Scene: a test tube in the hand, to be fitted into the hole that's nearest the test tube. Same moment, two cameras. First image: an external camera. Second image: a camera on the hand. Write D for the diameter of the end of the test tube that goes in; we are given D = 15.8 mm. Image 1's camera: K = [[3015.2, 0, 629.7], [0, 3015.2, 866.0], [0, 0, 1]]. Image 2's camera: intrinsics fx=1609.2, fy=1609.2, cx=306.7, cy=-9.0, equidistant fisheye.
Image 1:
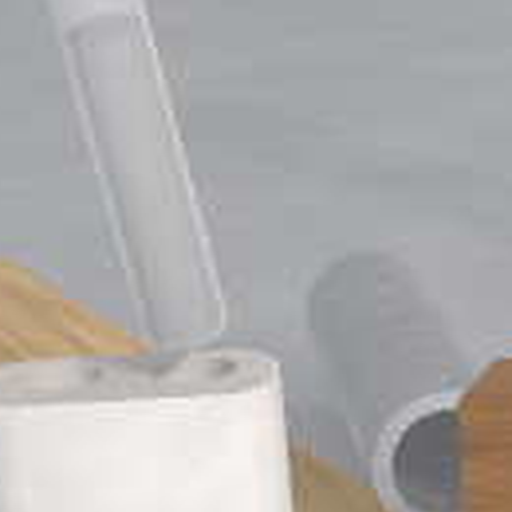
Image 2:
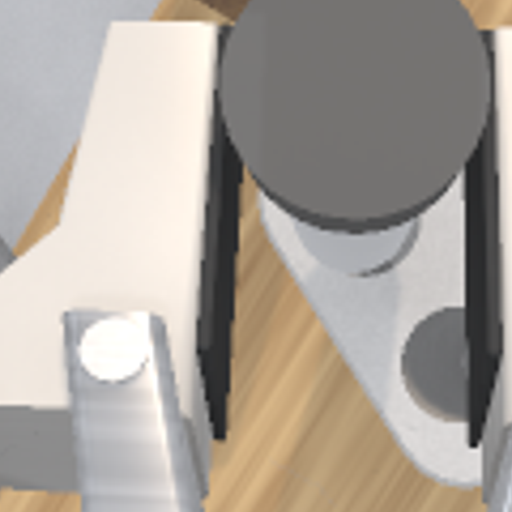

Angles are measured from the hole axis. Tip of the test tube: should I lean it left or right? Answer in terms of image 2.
Right.
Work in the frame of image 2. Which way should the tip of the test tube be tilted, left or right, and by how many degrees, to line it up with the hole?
Right, 14 degrees
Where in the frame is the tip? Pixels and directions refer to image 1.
(188, 333)
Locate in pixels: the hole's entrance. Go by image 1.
(192, 369)
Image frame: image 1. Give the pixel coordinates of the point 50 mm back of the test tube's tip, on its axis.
(119, 87)
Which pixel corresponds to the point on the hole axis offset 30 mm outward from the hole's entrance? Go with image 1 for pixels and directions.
(176, 212)
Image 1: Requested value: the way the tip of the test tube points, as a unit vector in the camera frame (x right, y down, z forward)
[0.16, 0.78, 0.61]
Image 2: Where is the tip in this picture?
(352, 215)
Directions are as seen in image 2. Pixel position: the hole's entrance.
(364, 218)
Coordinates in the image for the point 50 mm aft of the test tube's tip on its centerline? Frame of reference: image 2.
(353, 176)
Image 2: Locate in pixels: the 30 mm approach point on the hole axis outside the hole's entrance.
(306, 199)
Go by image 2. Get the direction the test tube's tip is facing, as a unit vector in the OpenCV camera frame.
[0.03, 0.22, 0.97]
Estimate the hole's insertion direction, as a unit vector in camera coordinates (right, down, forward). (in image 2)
[0.27, 0.21, 0.94]
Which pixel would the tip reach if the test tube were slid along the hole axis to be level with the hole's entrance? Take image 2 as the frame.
(364, 219)
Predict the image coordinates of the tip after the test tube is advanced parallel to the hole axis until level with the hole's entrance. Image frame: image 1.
(191, 369)
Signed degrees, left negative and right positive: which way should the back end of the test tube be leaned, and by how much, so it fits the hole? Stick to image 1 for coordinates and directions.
+9°
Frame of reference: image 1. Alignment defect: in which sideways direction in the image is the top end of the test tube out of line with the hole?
Left
